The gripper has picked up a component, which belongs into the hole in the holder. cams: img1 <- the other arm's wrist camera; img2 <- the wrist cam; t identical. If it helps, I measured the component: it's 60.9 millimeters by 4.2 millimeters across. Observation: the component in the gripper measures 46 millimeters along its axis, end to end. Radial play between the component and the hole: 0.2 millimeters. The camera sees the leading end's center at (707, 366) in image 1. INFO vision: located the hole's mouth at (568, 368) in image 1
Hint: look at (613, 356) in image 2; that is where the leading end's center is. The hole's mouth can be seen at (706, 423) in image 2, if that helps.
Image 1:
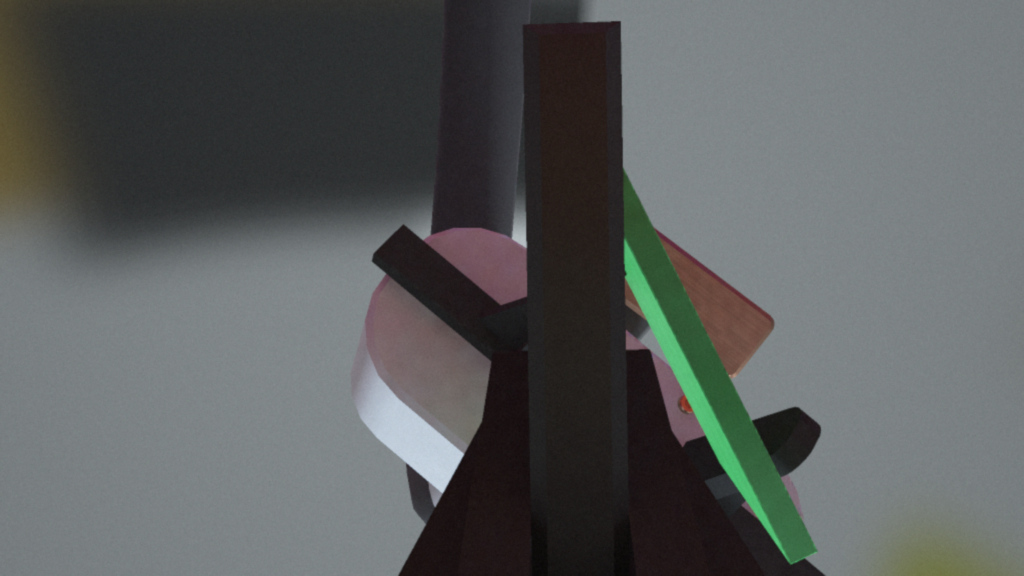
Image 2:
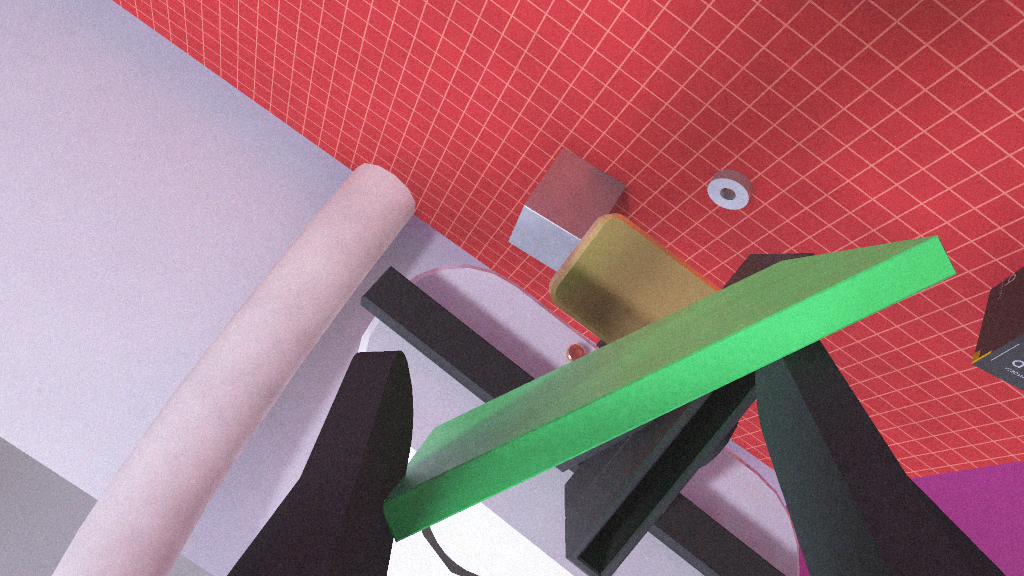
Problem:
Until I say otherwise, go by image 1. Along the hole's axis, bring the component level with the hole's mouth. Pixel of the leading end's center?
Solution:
(713, 370)

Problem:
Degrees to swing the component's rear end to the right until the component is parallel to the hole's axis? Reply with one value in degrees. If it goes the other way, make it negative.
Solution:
0.0

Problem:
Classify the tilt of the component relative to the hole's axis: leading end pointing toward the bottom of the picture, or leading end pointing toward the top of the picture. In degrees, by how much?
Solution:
down, 4.2°

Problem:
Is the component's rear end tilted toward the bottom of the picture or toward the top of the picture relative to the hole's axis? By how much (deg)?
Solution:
up, 4.2°

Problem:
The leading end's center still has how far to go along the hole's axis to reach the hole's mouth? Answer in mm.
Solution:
4 mm

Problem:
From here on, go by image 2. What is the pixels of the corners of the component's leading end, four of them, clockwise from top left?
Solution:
(434, 427), (780, 260), (792, 284), (446, 451)

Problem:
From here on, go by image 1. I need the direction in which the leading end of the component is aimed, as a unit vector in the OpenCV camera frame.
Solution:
[-0.06, 0.08, -0.99]

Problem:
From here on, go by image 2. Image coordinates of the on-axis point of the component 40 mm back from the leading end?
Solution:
(655, 383)

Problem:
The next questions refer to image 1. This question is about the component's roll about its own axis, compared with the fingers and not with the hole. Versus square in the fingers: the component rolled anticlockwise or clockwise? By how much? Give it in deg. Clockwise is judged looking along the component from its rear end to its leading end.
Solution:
anticlockwise, 23.2°

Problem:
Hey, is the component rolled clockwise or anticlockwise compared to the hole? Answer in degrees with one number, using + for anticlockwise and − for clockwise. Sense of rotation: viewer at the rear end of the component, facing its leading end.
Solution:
-26.2

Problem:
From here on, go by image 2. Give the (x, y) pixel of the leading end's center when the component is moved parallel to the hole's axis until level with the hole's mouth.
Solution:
(611, 353)

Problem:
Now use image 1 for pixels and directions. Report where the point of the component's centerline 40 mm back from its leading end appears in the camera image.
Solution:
(665, 327)

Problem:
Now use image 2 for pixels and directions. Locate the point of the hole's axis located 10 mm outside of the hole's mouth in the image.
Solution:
(718, 437)
